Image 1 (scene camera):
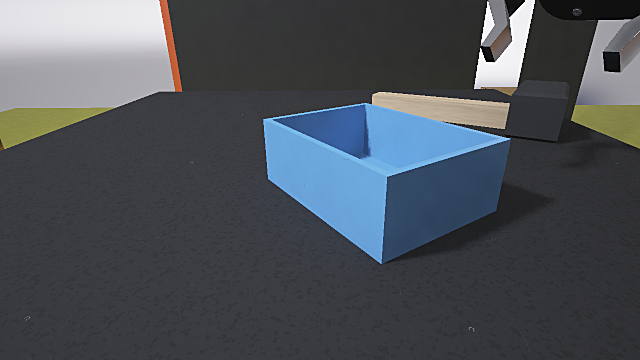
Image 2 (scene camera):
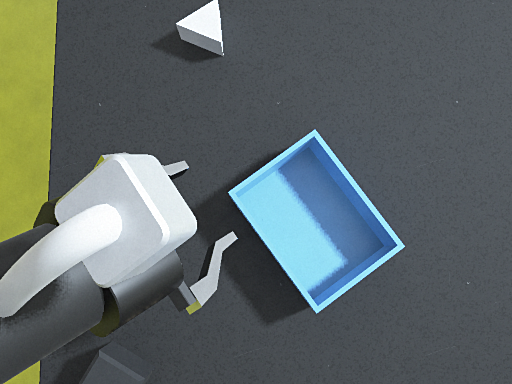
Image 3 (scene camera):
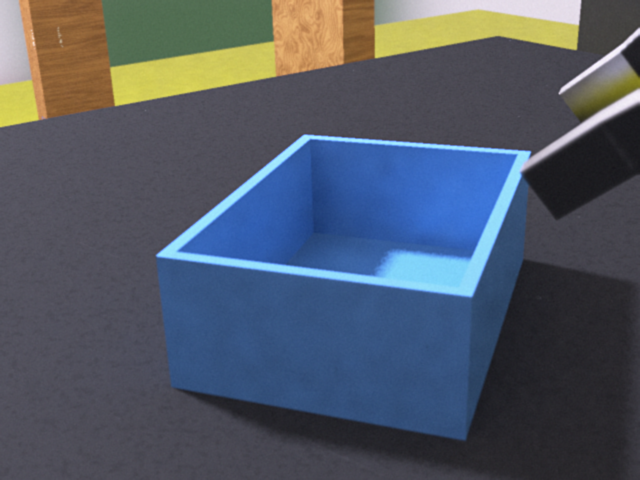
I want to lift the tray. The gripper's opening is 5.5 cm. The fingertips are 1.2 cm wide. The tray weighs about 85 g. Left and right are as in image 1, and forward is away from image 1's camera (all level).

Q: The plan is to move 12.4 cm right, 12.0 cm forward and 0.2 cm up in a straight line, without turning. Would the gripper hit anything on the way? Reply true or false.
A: false
